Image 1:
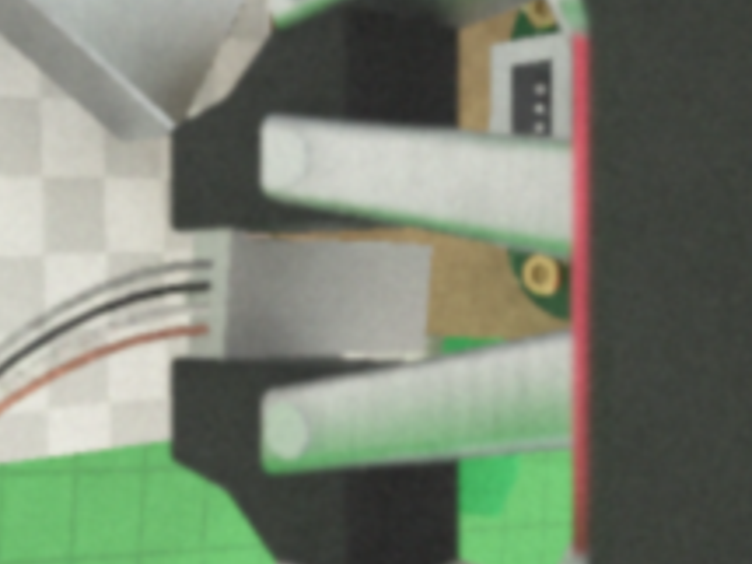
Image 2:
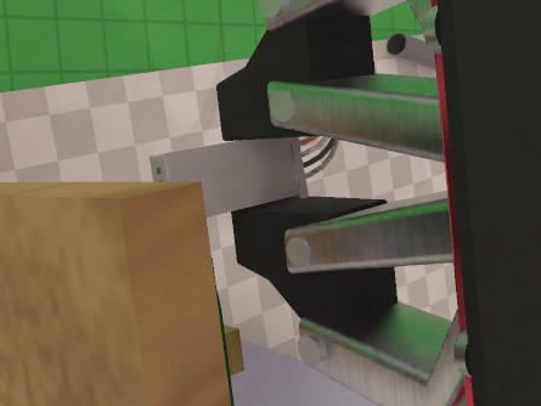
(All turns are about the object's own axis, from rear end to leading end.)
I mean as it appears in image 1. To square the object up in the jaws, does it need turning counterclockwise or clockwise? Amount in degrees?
counterclockwise, 5°

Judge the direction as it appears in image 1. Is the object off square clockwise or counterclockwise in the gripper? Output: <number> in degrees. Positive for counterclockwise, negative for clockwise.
-5

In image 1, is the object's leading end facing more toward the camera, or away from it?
away

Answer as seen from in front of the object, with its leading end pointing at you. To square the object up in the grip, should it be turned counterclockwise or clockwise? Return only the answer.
clockwise
